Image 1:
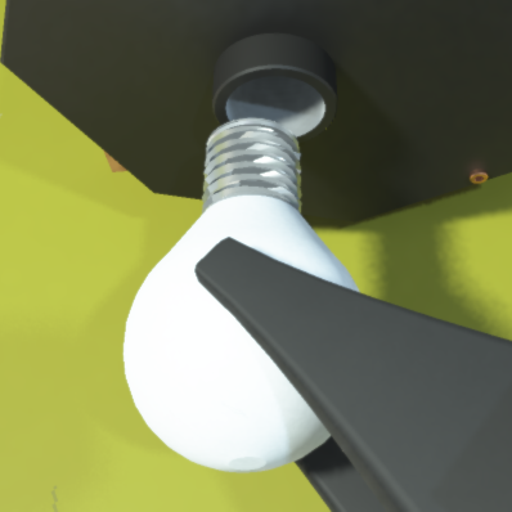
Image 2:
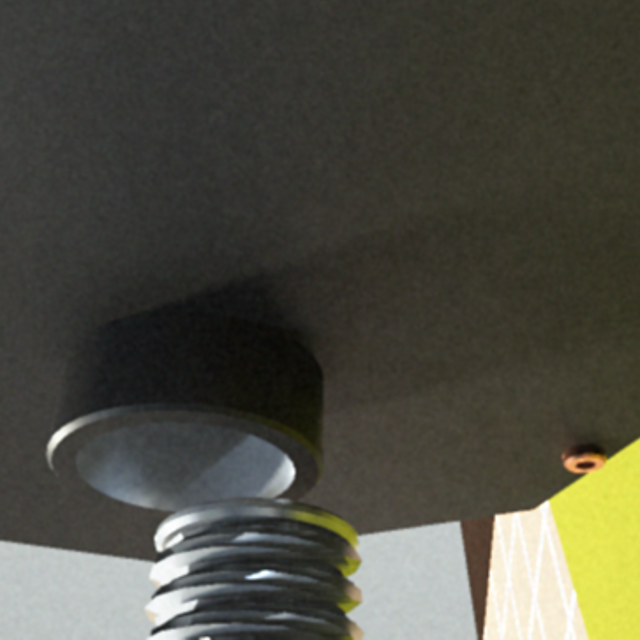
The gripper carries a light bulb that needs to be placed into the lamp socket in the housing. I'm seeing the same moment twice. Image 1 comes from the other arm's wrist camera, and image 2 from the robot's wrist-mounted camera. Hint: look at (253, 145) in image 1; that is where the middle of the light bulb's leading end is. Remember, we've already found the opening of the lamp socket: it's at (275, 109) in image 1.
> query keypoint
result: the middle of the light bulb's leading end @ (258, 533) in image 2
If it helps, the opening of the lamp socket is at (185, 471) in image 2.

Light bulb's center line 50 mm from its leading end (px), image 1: (248, 414)
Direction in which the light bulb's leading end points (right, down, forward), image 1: [-0.08, -0.77, 0.63]
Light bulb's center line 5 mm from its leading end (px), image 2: (255, 599)
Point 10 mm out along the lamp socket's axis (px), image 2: (173, 604)
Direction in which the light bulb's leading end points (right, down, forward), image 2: [0.02, -0.74, 0.67]
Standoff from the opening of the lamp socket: 3.2 mm
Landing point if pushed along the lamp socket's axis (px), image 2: (259, 494)
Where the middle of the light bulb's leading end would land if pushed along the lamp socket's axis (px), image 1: (253, 131)

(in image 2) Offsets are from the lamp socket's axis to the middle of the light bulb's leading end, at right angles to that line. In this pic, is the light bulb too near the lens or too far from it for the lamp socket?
Too far

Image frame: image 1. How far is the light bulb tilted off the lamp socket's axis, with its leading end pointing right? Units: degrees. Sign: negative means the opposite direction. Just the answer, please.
0

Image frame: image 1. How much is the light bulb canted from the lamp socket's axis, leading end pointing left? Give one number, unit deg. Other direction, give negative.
0
